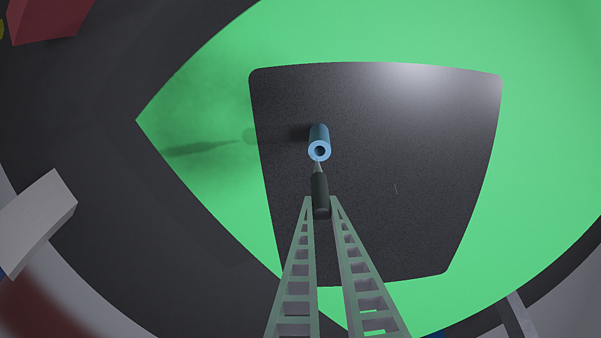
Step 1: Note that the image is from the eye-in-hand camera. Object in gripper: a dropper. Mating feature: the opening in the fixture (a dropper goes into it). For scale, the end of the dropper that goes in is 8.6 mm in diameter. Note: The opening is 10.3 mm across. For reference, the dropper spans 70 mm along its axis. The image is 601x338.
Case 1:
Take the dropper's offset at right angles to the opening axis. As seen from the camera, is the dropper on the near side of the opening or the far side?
far

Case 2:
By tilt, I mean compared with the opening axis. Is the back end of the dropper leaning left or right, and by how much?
Right, 3°

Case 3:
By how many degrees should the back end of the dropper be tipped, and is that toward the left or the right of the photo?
3°, toward the left.

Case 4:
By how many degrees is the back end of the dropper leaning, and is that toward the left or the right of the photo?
3°, toward the right.

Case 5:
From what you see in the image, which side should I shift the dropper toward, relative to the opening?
The right

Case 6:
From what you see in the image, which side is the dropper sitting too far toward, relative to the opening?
The left

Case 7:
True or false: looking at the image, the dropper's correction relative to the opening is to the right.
True

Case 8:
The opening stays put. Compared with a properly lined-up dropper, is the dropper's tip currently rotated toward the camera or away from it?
The tip is rotated 5° toward the camera.

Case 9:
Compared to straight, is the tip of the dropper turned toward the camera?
Yes

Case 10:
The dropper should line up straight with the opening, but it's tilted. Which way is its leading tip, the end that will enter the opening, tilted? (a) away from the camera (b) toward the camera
b
